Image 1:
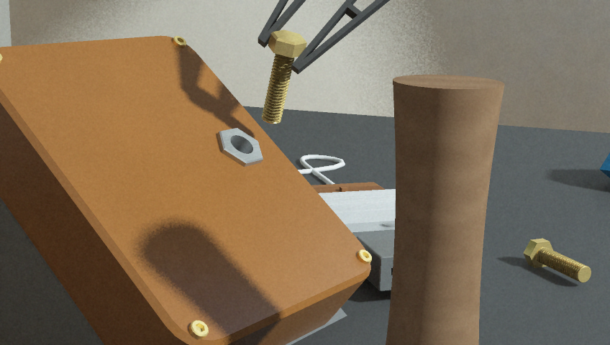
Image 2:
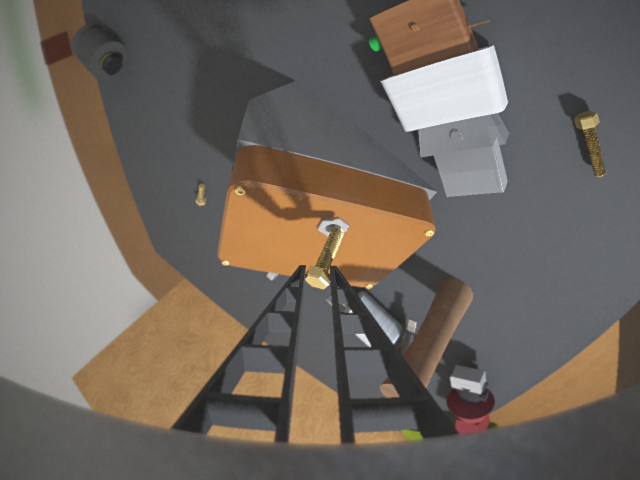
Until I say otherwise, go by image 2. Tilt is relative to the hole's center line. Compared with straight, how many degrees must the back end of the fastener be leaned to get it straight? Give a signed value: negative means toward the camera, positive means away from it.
+3.2°
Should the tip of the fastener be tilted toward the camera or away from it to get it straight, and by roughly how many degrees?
Toward the camera, 3.2°
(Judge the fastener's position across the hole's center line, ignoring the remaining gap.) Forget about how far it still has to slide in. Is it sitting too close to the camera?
Yes
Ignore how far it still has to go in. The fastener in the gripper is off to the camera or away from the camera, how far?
To the camera, 9.0 mm.
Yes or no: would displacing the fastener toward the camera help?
No
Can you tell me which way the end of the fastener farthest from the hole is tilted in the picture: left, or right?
Left
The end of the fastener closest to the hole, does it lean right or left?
It leans right.
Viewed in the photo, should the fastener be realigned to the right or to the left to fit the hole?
Left
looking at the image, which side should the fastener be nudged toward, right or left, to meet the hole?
left
